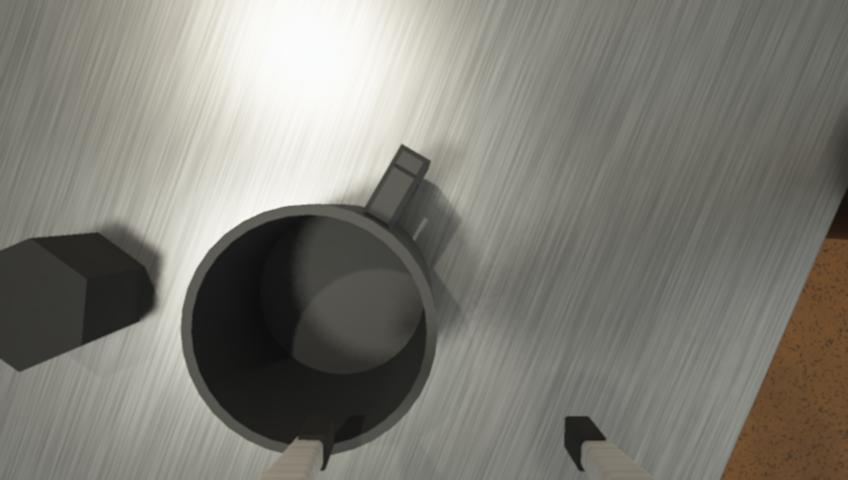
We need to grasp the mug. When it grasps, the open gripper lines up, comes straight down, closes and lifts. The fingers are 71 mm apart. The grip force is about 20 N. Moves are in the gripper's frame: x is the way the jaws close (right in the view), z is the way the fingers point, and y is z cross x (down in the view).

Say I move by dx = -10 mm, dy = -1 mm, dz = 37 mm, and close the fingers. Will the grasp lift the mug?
Yes
